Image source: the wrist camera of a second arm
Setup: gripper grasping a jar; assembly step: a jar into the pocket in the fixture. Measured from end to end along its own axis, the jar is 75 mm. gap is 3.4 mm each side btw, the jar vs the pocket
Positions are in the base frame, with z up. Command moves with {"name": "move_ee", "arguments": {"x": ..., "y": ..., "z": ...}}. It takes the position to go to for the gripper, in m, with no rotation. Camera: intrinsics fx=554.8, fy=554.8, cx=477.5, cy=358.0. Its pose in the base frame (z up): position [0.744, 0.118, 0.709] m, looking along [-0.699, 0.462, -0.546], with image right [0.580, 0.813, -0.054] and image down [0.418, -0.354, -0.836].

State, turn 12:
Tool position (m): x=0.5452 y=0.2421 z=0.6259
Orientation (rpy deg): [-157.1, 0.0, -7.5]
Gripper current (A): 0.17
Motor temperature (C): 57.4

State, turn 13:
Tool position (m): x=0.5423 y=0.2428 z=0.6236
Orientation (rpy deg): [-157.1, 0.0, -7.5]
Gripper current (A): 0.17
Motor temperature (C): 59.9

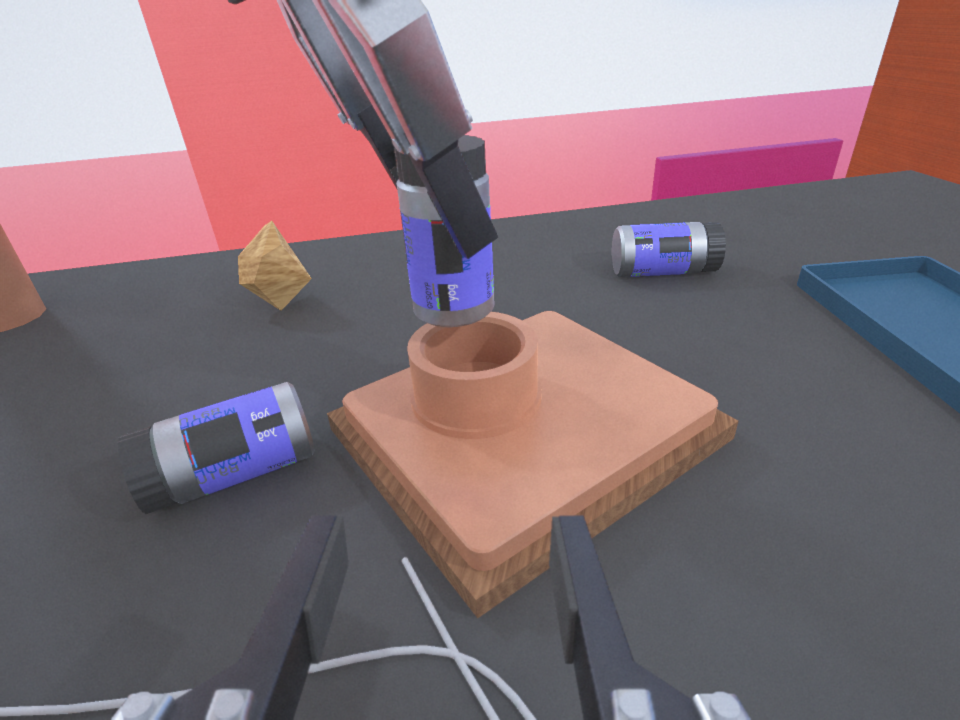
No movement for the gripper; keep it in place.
{"name": "move_ee", "arguments": {"x": 0.5423, "y": 0.2428, "z": 0.6236}}

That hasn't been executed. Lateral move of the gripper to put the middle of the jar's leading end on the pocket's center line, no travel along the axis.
{"name": "move_ee", "arguments": {"x": 0.5583, "y": 0.2415, "z": 0.6236}}
